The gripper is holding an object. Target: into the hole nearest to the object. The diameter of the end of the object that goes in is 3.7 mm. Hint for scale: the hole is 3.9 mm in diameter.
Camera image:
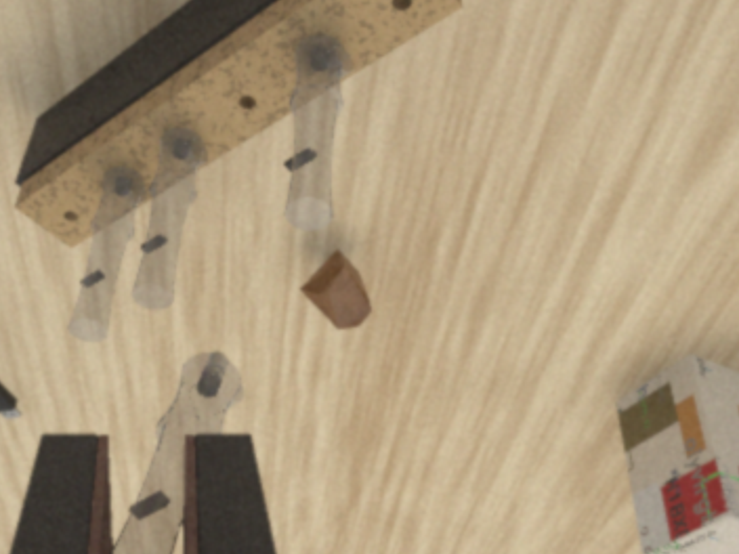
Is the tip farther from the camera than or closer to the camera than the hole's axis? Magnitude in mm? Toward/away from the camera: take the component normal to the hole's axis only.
1 mm closer

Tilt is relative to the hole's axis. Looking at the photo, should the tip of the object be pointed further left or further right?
It should be pointed further left.

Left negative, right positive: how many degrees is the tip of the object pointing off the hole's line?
9°

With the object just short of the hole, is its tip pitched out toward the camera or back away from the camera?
Back away from the camera

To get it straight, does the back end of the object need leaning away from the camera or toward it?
Away from the camera

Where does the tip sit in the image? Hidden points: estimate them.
[218, 359]

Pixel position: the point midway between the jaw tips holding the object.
[147, 496]

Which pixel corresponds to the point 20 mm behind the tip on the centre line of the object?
[189, 432]

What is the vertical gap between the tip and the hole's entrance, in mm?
69

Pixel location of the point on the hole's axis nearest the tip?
[211, 361]

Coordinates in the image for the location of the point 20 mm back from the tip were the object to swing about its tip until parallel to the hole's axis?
[205, 461]

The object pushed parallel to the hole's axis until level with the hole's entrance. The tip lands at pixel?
[253, 100]
